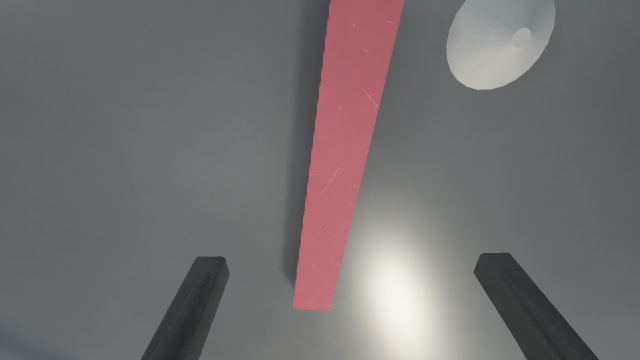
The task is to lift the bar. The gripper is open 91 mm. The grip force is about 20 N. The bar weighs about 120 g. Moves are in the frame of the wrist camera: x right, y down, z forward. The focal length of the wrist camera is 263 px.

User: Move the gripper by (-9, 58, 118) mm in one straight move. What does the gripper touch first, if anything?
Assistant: Nothing

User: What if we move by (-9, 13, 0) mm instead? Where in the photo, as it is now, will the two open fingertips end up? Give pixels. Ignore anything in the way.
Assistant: (205, 299) and (452, 297)

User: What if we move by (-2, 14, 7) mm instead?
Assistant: (230, 295) and (461, 293)
